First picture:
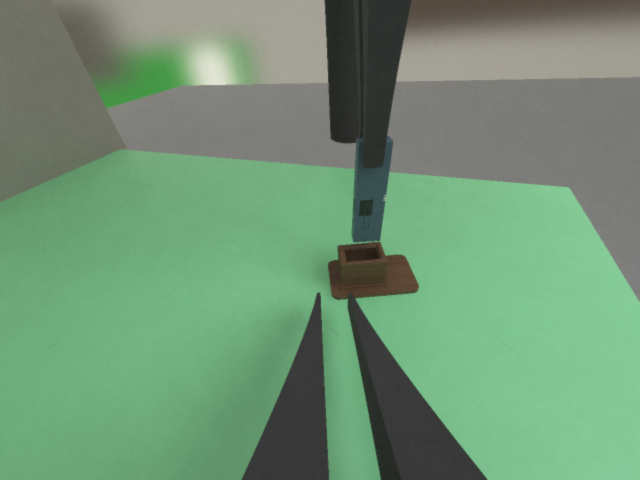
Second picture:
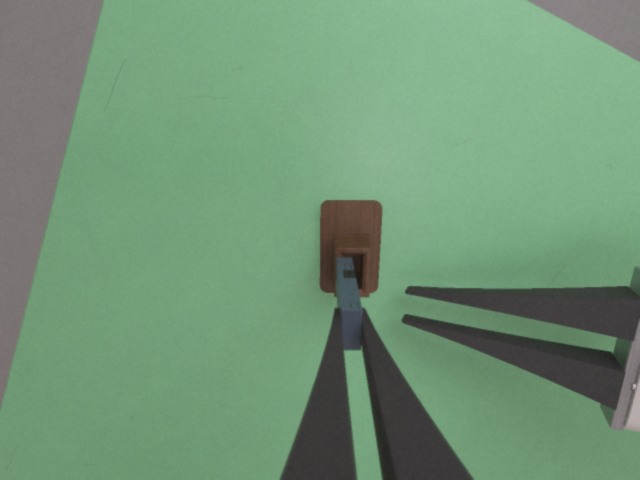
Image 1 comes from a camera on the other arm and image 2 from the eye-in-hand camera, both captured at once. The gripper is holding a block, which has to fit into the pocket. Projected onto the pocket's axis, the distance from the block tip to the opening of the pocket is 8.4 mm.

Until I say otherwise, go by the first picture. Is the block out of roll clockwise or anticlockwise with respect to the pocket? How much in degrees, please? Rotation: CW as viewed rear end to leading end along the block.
0°

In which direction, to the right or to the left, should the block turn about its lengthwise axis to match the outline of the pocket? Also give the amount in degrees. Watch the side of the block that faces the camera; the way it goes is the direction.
0°

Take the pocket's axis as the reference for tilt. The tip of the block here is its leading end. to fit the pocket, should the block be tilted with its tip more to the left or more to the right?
right

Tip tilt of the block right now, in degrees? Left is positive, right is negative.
+2°
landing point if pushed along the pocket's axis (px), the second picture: (343, 267)
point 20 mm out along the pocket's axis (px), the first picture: (362, 231)
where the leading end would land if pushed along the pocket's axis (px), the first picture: (365, 246)
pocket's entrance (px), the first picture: (361, 252)
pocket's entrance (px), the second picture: (352, 273)
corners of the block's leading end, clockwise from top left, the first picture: (351, 235), (377, 233), (380, 241), (353, 242)

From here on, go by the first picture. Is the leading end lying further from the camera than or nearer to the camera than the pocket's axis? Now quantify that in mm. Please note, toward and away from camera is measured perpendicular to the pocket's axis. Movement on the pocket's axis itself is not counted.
6.8 mm further

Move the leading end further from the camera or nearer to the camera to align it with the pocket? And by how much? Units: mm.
6.8 mm nearer
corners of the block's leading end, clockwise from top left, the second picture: (336, 257), (351, 257), (350, 287), (336, 287)
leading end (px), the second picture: (343, 272)
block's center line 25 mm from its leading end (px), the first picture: (368, 209)
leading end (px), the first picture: (365, 238)
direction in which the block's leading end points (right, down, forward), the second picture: [0.01, -0.26, 0.96]

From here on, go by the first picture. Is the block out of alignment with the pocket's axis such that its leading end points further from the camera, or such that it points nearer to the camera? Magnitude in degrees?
1° nearer
